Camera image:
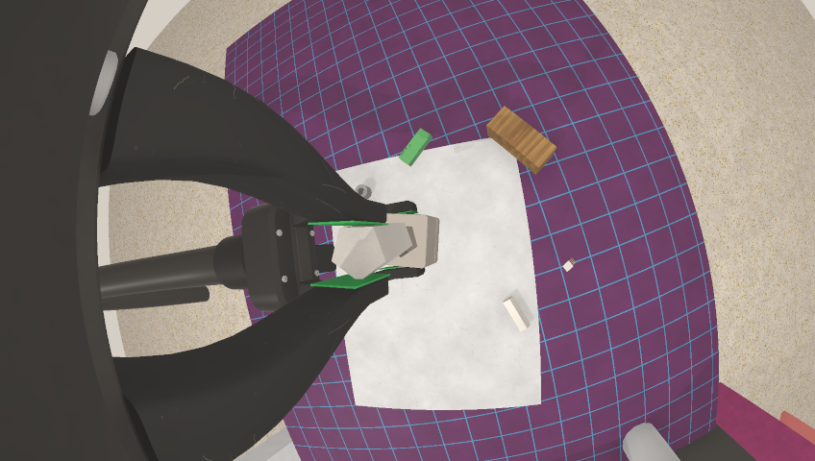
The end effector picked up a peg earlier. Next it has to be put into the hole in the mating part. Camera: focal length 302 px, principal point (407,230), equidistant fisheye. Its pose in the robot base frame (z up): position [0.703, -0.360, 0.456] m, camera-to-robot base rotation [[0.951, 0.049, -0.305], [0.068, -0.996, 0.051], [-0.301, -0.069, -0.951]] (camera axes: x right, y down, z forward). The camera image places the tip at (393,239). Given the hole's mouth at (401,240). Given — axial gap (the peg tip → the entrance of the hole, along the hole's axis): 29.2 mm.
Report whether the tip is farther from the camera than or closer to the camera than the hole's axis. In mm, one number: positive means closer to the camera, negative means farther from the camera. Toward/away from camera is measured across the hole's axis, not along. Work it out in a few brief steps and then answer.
Tip at (393,239), hole at (401,240)
Gap along the axis ≈ 29.2 mm
Pushed straight in, it lands at (411,238)
Its miss has a component of 9.6 px closer to the camera
Scale that way ≈ 1.62 px/mm
Offset = 9.6 / 1.62 = 5.9 mm
Answer: 5.9

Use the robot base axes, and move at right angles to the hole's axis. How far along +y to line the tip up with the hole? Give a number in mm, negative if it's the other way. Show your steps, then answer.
Move down in the image ≈ 0.7 mm, along [0.10, -0.99, -0.05]
Move farther from the camera ≈ 5.9 mm, along [-0.99, -0.10, -0.01]
y: 0.7 × -0.99 + 5.9 × -0.1 = -1.3 mm
Answer: -1.3

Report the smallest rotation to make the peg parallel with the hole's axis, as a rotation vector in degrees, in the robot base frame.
[-3, -8, 0]

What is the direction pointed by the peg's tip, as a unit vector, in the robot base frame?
[-0.13, 0.11, -0.99]

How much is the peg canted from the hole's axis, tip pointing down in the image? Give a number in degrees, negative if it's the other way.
-4

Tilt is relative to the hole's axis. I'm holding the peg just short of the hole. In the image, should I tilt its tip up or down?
Down

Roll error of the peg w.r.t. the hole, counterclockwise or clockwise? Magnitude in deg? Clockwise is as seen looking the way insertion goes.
4° counterclockwise

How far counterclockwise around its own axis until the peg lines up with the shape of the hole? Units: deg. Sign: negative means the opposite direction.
-4

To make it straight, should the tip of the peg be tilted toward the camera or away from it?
The tip should be tilted 7° toward the camera.

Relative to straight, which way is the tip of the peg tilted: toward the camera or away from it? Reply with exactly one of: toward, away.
away
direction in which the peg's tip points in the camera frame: [0.18, -0.05, 0.98]
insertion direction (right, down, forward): [0.31, 0.01, 0.95]
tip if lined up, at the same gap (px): (382,241)
